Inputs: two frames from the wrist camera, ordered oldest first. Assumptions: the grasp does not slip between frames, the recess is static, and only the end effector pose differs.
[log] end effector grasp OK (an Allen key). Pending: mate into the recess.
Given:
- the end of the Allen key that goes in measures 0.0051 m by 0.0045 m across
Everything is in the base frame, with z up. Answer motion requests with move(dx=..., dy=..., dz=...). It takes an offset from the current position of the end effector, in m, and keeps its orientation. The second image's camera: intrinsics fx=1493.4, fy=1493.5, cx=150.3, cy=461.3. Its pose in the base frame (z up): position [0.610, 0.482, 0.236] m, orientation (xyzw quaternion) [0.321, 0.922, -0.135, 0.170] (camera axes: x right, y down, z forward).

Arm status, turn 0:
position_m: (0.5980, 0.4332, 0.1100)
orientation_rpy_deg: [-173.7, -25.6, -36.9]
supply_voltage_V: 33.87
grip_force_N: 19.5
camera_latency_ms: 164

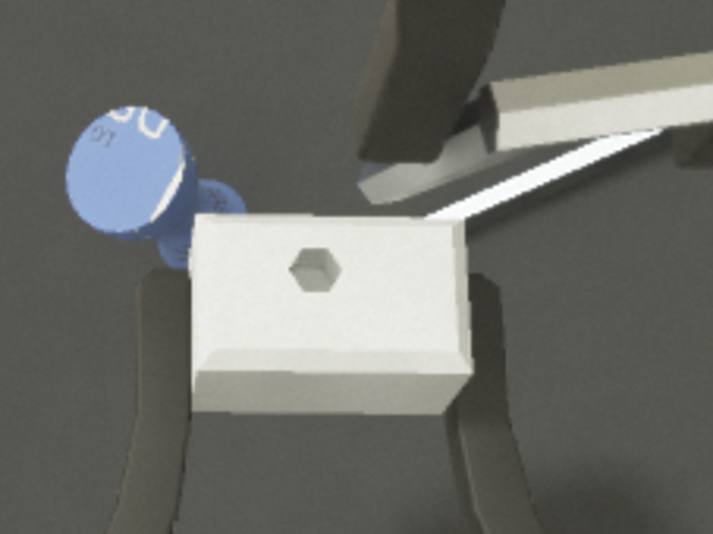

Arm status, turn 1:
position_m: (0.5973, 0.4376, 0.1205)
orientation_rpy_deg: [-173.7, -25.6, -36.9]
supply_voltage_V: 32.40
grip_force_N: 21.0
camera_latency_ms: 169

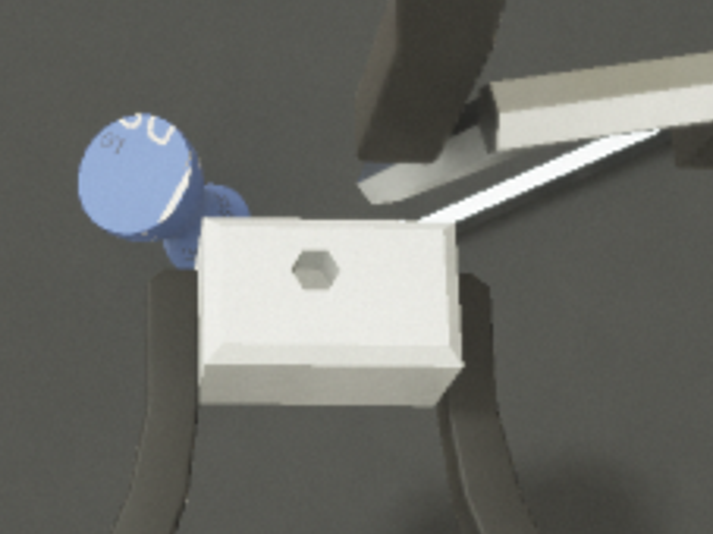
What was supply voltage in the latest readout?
32.40 V
